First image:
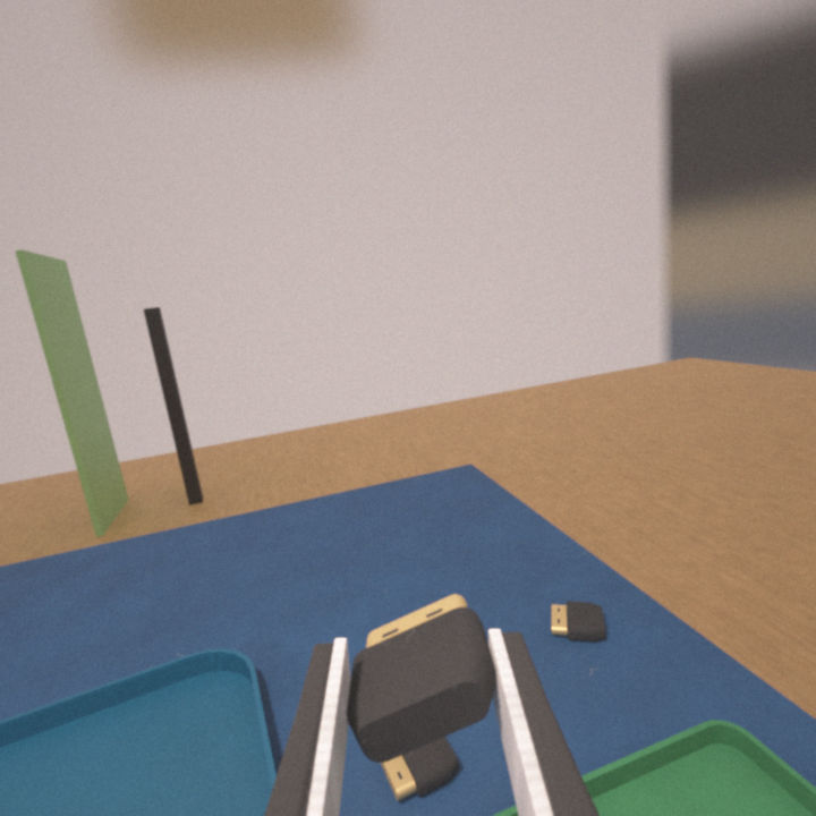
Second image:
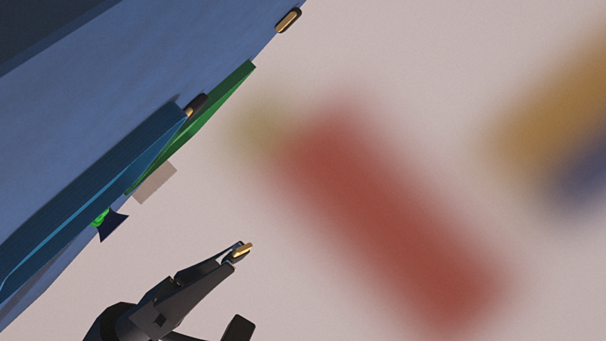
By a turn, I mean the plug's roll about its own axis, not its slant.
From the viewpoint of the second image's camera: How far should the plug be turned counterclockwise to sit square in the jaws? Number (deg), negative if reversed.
+22
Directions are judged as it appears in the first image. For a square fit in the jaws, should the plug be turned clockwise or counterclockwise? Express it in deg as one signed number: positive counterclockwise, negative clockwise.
-22
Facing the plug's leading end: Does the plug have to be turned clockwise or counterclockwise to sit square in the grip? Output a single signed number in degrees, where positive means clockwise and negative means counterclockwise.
-22
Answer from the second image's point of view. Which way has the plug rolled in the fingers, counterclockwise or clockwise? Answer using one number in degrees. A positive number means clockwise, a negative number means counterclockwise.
+22
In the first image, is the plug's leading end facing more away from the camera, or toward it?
away
